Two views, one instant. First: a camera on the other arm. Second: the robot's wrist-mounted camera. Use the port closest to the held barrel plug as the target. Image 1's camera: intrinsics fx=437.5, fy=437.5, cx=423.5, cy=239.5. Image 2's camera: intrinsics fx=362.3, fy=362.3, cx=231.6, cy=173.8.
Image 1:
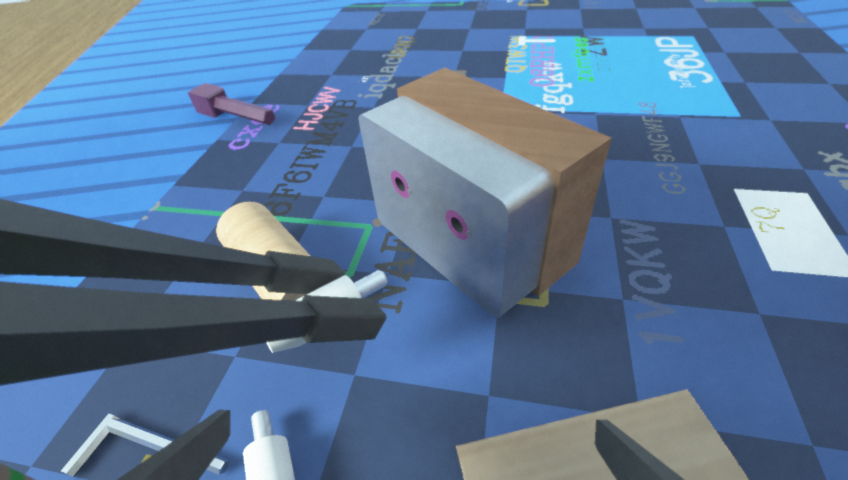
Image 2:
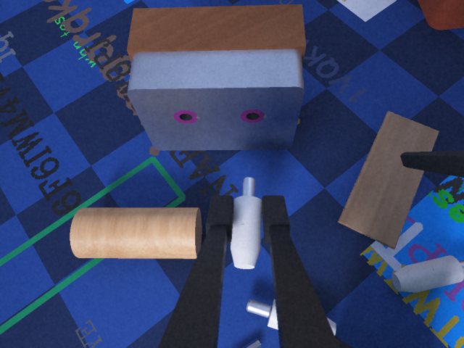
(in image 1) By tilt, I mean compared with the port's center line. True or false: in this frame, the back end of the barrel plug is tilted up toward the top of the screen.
True
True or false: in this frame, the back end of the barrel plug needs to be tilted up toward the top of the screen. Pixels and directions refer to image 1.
False
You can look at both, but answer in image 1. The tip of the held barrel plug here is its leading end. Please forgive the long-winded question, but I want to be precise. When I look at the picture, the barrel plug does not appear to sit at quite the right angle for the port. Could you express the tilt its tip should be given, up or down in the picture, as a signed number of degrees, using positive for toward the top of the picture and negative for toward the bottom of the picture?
+5°
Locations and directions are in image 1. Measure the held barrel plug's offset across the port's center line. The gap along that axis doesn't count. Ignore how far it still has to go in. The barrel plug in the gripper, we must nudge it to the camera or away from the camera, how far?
To the camera, 4.2 mm.
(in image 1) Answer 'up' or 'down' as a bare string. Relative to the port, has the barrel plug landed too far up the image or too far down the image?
down
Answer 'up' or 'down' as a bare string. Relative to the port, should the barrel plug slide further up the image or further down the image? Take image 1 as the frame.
up
